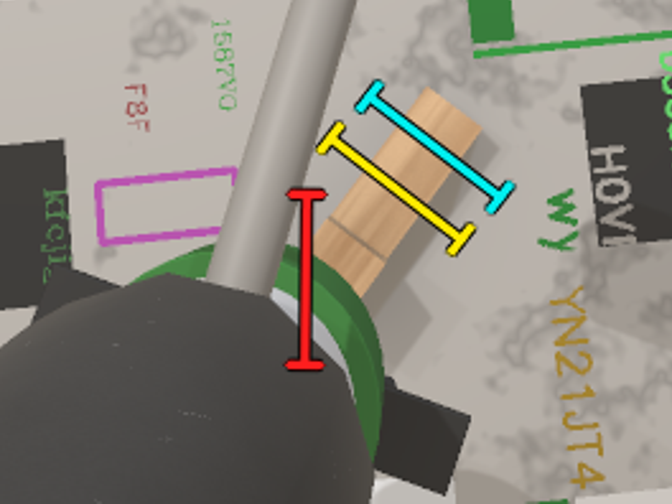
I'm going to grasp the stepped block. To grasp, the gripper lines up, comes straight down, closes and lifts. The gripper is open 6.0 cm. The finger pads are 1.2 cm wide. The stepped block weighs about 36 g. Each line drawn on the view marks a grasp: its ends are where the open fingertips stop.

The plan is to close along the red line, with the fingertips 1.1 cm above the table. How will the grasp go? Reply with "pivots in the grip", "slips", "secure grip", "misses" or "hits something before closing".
slips
